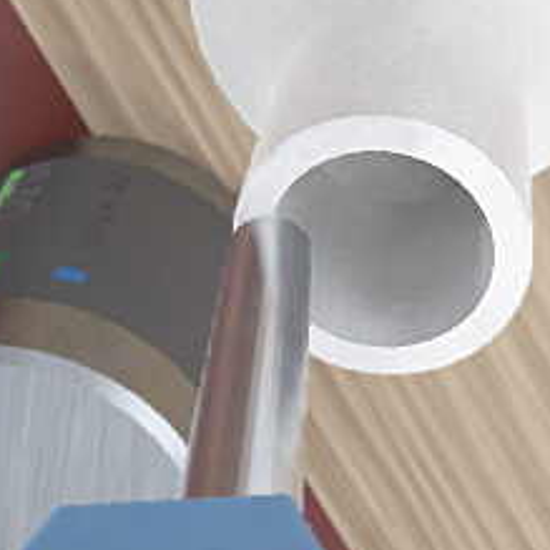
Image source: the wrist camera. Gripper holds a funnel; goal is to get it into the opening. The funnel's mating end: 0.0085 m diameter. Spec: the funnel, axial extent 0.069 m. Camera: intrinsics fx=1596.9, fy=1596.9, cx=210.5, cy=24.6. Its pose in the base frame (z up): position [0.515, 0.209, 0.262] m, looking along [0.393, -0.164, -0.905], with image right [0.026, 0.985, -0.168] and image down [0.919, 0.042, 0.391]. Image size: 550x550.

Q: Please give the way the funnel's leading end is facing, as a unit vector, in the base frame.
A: [-0.08, -0.06, -0.99]
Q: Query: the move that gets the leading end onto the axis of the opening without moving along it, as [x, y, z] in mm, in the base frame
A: [-0.3, 8.8, 0.0]
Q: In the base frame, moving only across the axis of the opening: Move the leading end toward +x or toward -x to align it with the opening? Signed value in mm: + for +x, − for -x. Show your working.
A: Move to the right ≈ 8.6 mm, along [0.17, 0.99, 0.00]
Move further from the camera ≈ -1.8 mm, along [0.99, -0.17, 0.00]
x: 8.6 × 0.17 + -1.8 × 0.99 = -0.3 mm
So: -0.3
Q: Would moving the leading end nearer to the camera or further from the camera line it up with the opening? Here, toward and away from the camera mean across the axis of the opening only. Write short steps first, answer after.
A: Leading end at (270, 250), opening at (379, 251)
Gap along the axis ≈ 0.5 mm
Pushed straight in, it lands at (271, 247)
Its miss has a component of 18.6 px further from the camera
Scale that way ≈ 10.6 px/mm
Offset = 18.6 / 10.6 = 1.8 mm
So: nearer
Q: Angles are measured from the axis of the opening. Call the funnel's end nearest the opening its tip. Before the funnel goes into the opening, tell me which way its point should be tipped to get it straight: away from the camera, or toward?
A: Away
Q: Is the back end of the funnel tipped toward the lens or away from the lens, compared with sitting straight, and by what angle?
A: Away from the lens, 4°
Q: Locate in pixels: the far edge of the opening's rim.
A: (359, 344)
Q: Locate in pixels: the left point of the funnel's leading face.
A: (229, 244)
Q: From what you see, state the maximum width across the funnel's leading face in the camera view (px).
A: 84 px
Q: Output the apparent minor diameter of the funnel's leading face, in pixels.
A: 68 px
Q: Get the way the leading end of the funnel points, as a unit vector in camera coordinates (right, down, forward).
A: [0.10, -0.47, 0.88]
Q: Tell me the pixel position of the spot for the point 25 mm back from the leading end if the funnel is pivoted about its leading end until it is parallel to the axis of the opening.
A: (220, 444)
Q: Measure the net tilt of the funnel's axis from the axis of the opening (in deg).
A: 6 deg
